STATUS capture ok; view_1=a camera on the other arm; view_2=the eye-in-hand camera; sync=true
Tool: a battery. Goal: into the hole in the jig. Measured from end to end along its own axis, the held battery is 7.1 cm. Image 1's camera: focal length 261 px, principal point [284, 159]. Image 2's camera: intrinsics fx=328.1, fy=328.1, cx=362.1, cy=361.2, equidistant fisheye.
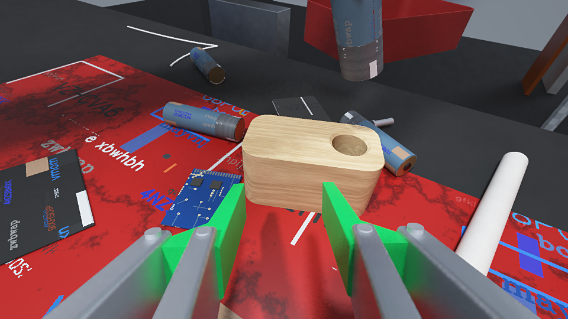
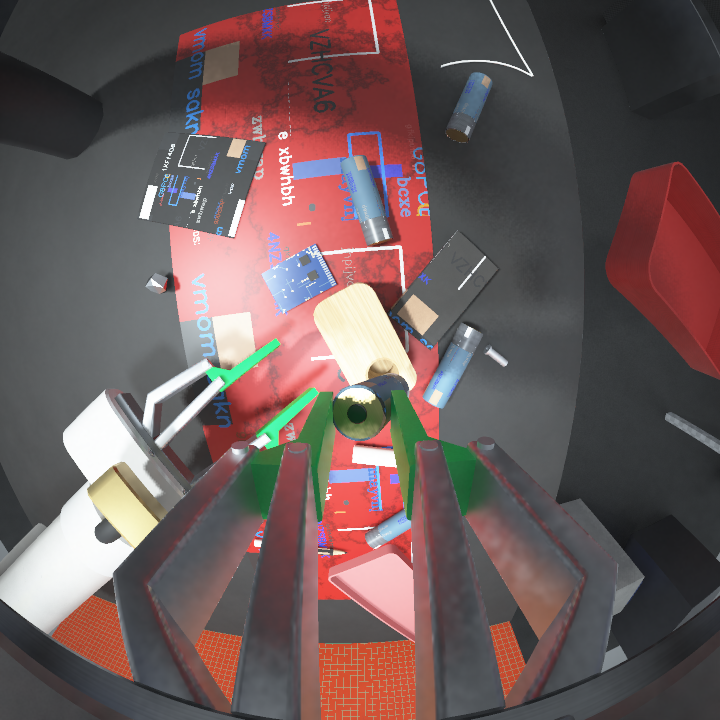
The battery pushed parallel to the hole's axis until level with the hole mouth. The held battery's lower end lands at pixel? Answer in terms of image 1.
[344, 138]
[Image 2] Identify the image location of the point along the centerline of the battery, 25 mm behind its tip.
[382, 397]
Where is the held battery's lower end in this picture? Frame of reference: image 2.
[391, 391]
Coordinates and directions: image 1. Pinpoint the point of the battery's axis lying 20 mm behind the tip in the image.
[358, 31]
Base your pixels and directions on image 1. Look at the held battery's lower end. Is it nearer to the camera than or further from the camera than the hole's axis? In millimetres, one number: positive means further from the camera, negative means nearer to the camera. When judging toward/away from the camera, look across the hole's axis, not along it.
+2
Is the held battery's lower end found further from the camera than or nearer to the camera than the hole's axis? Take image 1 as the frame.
further
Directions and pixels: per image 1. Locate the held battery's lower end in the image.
[361, 70]
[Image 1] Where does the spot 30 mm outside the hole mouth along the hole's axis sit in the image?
[362, 99]
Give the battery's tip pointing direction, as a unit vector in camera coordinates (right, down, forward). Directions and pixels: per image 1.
[0.29, 0.66, 0.70]
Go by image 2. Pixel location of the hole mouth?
[383, 375]
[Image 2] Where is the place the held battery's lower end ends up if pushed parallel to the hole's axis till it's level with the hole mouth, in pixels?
[385, 369]
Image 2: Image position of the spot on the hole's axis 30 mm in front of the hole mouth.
[386, 389]
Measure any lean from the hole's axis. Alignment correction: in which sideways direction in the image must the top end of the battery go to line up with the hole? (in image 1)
Right
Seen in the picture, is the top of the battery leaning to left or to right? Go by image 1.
left
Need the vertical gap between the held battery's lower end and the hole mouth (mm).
45
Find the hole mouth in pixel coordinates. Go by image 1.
[350, 142]
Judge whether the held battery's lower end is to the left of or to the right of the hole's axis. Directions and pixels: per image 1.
left
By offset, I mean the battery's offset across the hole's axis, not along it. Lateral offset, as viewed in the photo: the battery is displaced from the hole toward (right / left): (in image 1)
Left
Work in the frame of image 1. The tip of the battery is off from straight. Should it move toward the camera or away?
toward
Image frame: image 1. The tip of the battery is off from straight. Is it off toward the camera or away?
away
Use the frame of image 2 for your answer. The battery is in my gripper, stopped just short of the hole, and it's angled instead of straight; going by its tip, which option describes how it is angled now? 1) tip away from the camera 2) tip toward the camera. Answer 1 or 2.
1
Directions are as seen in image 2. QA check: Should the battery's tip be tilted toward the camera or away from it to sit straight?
The tip should be tilted 17° toward the camera.
